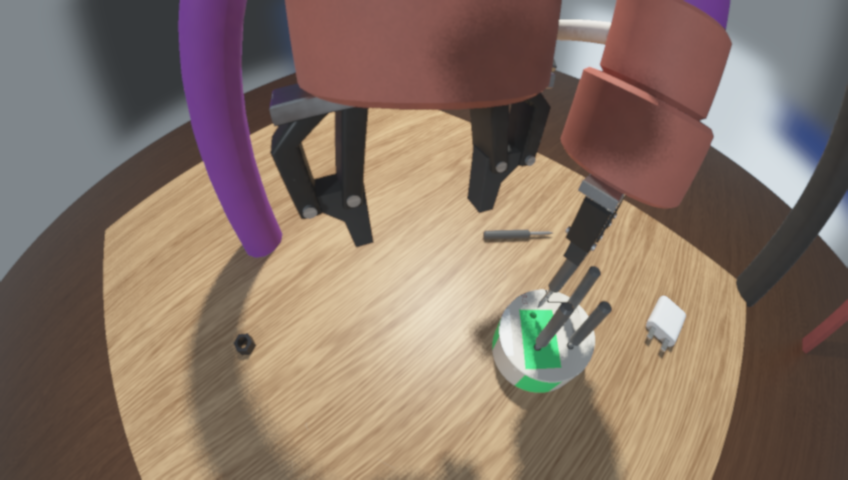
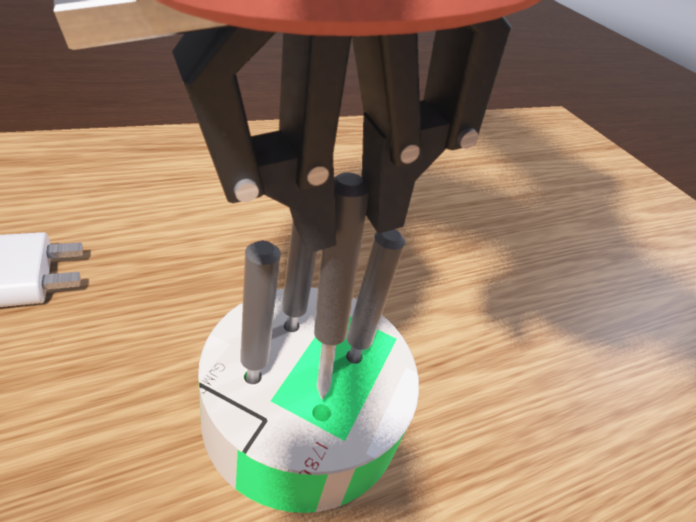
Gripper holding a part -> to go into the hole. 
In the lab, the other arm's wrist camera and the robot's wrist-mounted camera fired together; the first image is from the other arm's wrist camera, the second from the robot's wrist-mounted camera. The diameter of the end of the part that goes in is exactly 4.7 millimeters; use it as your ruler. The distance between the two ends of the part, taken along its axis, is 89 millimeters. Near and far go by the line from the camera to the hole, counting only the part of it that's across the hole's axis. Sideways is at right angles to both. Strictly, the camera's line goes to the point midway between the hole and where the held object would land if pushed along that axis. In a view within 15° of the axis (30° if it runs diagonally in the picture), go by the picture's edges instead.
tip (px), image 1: (537, 308)
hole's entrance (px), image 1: (533, 315)
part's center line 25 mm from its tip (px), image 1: (549, 293)
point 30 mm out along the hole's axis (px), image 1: (543, 297)
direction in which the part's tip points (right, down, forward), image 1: [-0.08, 0.64, 0.77]
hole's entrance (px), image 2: (321, 412)
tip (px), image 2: (322, 398)
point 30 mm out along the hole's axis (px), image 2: (334, 365)
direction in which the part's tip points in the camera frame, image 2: [-0.11, 0.78, 0.62]
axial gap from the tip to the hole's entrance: 10.6 mm
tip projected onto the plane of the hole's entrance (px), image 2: (318, 413)
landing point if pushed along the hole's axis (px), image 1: (534, 314)
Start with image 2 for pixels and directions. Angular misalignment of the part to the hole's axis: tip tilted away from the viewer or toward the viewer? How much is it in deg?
toward, 3 degrees
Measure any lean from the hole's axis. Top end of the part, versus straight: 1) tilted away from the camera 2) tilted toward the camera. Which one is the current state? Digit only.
1
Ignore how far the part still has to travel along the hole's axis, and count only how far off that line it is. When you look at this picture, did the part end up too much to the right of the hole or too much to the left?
left
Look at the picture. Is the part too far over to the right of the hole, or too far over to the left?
left
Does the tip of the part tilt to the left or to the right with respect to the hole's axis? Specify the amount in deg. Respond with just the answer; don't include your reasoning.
right, 4 degrees
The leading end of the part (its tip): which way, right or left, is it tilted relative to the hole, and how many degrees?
Right, 4°
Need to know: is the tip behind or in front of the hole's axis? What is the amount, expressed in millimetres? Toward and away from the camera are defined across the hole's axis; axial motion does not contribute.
in front, 0.9 mm
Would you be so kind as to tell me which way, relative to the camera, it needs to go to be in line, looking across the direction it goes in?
Away from the camera
